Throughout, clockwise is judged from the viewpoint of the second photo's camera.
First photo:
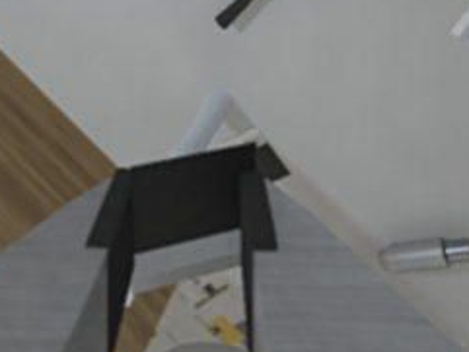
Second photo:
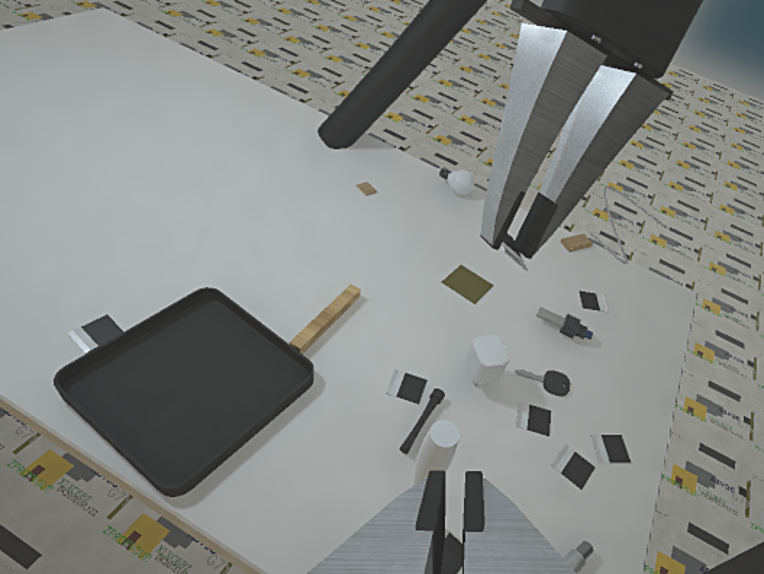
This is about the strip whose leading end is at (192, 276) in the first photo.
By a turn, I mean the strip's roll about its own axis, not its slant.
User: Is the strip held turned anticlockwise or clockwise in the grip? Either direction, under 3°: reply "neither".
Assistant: Clockwise
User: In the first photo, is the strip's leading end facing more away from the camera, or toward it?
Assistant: Away
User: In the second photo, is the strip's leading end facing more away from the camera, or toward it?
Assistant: Toward
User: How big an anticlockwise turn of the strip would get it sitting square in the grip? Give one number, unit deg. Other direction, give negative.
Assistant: +21
